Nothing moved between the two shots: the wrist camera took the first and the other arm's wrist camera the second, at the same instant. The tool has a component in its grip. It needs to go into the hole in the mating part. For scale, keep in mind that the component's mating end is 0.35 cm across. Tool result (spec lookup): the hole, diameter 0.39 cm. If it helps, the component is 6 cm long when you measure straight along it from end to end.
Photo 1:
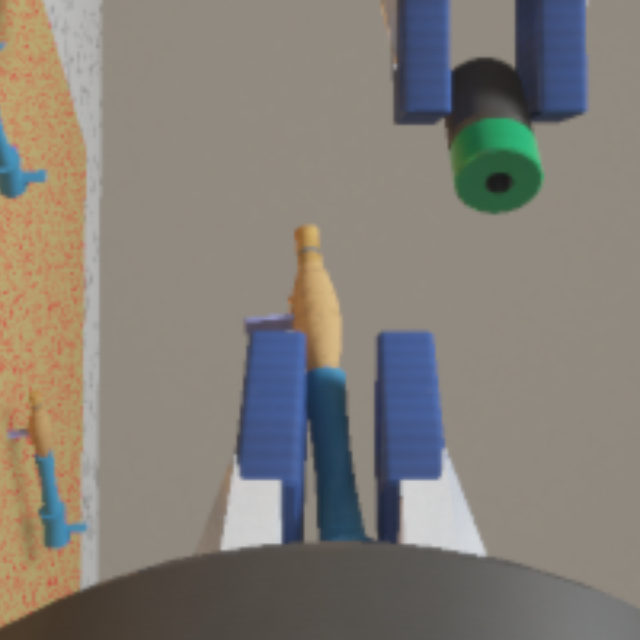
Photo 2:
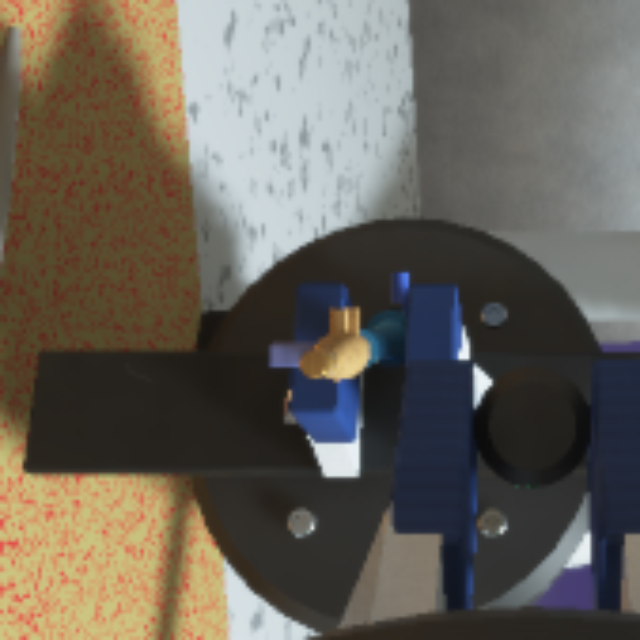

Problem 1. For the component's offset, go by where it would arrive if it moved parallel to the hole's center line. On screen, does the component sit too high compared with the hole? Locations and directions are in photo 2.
Yes

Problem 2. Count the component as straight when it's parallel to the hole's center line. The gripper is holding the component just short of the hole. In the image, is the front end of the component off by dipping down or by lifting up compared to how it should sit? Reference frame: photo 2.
down

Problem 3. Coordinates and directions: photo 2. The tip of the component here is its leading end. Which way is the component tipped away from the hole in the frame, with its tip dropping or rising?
dropping

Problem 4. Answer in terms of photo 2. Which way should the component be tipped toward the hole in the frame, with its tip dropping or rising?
rising

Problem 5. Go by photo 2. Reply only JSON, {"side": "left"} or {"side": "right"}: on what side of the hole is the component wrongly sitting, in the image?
{"side": "left"}

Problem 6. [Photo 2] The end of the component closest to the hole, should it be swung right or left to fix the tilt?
It should be swung right.

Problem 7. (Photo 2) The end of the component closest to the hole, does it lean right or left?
It leans left.

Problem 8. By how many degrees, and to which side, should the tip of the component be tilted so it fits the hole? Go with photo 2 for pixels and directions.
6° to the right
